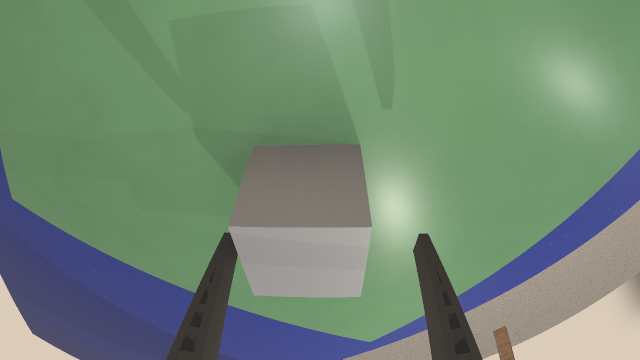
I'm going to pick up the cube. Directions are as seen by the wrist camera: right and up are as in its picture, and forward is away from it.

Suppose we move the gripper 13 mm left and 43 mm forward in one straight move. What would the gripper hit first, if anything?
Nothing

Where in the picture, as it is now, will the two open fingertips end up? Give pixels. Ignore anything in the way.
(234, 227) and (371, 228)
